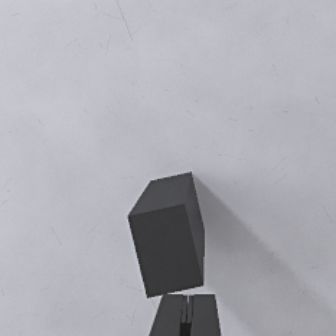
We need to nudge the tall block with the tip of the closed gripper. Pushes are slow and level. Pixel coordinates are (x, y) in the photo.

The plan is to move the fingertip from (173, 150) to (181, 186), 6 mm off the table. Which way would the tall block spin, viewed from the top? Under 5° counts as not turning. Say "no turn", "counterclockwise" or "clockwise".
clockwise
